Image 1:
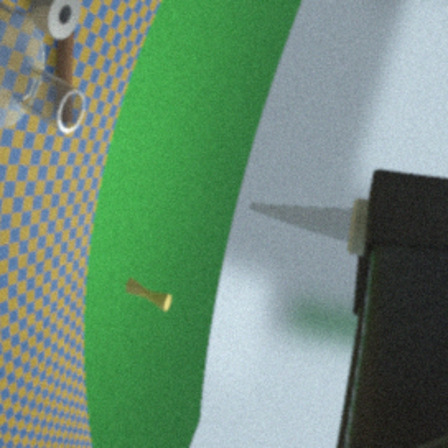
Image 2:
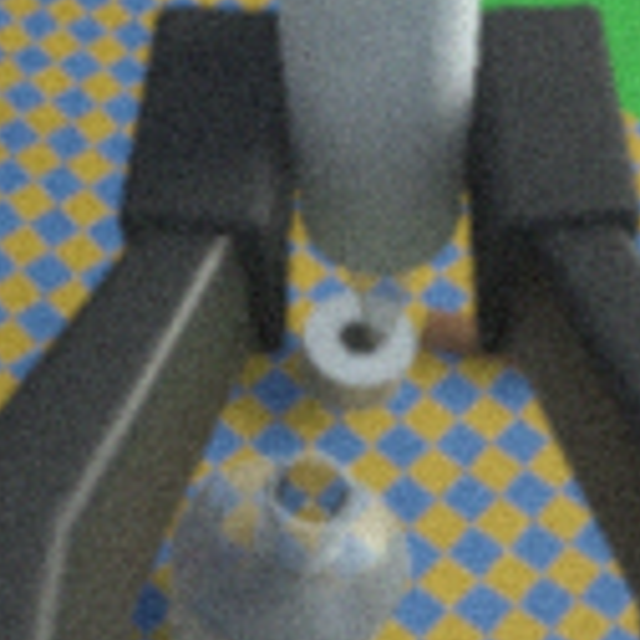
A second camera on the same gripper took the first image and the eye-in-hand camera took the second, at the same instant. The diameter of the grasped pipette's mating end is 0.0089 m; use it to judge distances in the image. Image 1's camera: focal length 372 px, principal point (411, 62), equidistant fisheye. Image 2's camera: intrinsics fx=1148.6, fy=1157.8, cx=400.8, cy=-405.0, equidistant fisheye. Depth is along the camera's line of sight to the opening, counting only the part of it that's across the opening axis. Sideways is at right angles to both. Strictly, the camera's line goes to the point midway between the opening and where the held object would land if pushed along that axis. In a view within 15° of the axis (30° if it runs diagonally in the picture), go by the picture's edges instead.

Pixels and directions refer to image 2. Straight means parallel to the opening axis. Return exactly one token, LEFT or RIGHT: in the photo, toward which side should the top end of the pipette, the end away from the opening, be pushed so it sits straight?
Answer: RIGHT
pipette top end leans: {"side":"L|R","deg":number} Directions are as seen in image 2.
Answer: {"side":"L","deg":8.4}
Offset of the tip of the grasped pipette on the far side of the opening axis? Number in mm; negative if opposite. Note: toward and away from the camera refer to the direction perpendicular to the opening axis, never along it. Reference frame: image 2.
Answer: -4.5
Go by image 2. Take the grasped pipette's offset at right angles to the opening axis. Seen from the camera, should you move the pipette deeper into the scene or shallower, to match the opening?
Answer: Deeper
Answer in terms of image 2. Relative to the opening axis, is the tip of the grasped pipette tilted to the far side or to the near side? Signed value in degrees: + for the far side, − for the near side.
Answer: 2.6
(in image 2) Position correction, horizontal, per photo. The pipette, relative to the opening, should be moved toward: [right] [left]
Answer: Left
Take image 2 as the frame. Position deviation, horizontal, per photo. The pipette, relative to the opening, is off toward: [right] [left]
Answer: Right
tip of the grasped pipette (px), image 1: (250, 205)
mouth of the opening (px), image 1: (71, 111)
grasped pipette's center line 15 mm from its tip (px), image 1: (307, 218)
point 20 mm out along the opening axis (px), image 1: (119, 135)
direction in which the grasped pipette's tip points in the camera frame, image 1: [-0.98, -0.17, -0.10]
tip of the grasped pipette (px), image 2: (381, 341)
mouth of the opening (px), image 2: (312, 491)
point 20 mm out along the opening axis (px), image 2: (327, 445)
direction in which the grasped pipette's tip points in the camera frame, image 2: [-0.01, 0.90, 0.43]
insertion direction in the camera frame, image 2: [-0.16, 0.89, 0.42]
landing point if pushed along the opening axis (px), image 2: (317, 520)
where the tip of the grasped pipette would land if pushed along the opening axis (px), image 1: (62, 122)
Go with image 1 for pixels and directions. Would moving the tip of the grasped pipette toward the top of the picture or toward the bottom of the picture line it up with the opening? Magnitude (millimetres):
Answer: 4.4 mm up
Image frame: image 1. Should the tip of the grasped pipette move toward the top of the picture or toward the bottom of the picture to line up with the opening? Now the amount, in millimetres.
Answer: 4.4 mm up
